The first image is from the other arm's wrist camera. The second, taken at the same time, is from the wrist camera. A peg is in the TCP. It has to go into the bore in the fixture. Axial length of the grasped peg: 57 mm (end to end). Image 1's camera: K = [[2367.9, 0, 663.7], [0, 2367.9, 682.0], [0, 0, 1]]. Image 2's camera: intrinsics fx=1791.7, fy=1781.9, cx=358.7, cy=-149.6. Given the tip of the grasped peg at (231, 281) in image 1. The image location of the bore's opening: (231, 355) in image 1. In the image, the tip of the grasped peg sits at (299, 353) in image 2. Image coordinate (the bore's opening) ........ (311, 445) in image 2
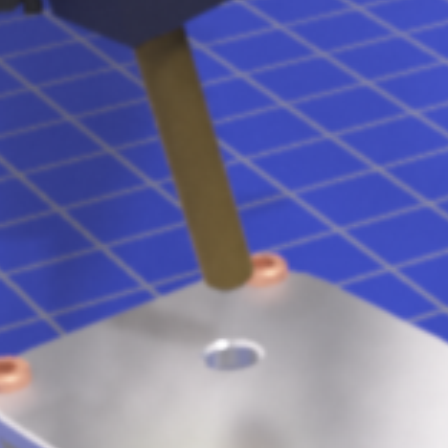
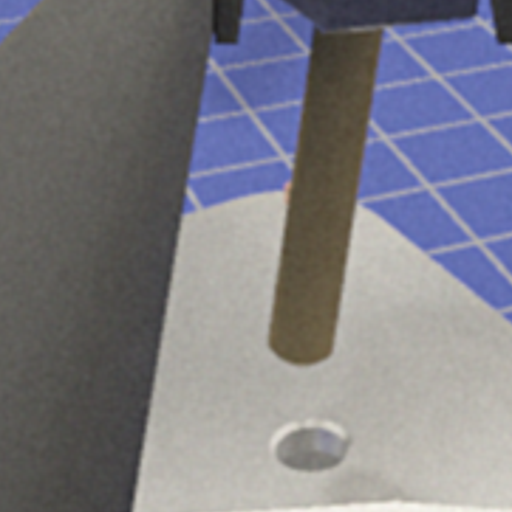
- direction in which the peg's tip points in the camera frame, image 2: [-0.14, 0.95, 0.27]
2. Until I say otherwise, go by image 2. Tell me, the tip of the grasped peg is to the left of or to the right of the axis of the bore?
left
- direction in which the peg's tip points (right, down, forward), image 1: [0.13, 0.74, 0.66]
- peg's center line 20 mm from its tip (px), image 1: (190, 143)
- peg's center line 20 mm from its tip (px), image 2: (326, 171)
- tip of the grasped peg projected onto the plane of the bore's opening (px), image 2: (300, 444)
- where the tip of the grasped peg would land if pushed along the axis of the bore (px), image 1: (240, 354)
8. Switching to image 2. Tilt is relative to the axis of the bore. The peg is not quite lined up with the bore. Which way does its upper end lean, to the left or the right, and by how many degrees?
To the right, 8°
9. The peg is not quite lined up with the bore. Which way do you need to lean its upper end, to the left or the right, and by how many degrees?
To the left, 8°
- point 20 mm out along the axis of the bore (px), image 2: (309, 272)
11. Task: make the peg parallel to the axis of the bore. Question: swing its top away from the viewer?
no
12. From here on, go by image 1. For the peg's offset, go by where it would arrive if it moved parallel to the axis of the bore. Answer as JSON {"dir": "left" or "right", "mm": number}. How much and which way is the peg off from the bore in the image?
{"dir": "right", "mm": 1.1}
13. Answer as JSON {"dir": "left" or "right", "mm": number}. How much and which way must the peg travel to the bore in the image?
{"dir": "left", "mm": 1.1}
